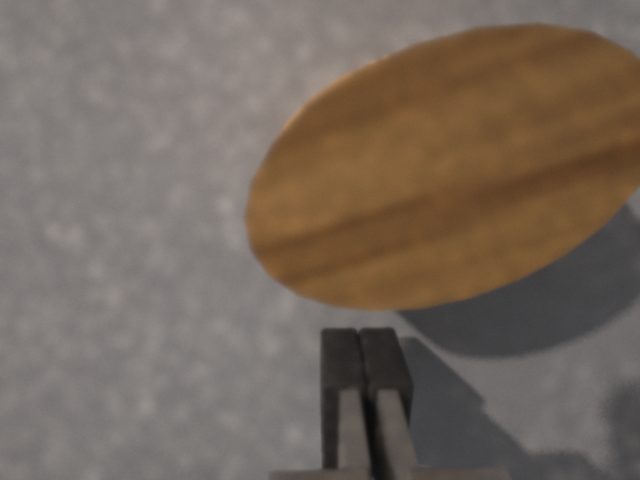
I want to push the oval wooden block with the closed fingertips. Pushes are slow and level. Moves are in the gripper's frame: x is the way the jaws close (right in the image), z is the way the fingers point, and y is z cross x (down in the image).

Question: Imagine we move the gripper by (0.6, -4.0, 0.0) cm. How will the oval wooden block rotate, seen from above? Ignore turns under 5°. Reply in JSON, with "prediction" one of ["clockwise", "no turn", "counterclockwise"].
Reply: {"prediction": "no turn"}
